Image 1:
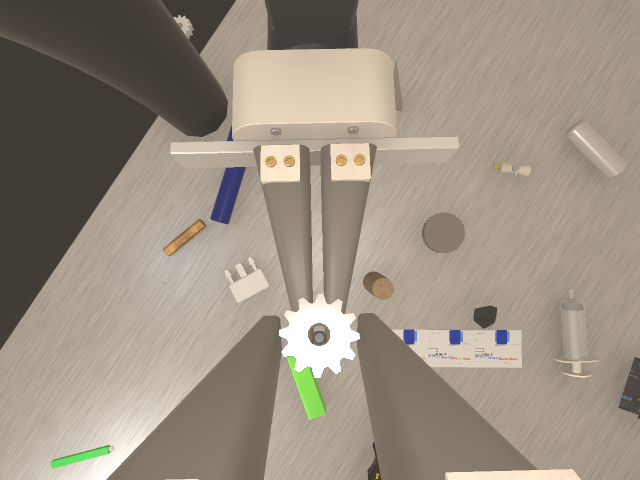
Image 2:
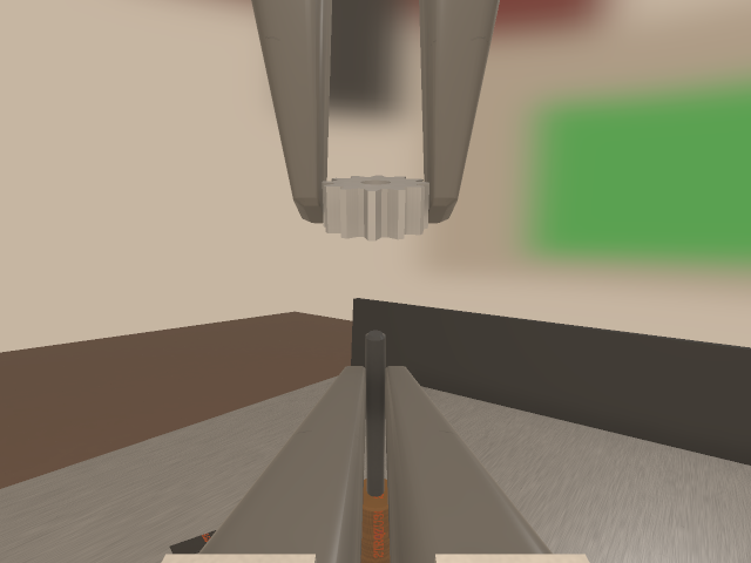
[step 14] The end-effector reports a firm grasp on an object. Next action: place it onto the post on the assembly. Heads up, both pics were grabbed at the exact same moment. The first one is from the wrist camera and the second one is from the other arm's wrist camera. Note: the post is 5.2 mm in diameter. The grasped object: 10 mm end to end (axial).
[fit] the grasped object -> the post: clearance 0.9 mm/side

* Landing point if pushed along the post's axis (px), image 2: (375, 331)
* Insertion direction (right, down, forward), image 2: [0.00, 0.94, 0.35]
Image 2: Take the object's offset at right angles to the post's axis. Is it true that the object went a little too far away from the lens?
Yes
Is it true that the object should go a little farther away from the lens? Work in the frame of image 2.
No
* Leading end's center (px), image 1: (319, 336)
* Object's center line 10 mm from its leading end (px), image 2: (375, 184)
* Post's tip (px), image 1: (319, 337)
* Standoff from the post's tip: 27 mm
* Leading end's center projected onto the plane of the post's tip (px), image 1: (319, 340)
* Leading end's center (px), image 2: (375, 227)
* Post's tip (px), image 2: (375, 333)
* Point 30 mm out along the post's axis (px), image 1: (319, 332)
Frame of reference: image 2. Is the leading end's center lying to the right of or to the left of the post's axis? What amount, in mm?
0 mm
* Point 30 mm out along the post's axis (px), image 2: (375, 216)
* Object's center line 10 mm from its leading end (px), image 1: (319, 334)
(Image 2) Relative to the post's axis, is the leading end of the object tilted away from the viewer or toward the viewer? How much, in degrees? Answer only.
0 degrees
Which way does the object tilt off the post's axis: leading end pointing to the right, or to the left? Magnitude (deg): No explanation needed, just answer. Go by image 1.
0 degrees
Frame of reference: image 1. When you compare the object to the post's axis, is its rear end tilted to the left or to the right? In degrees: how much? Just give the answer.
0 degrees
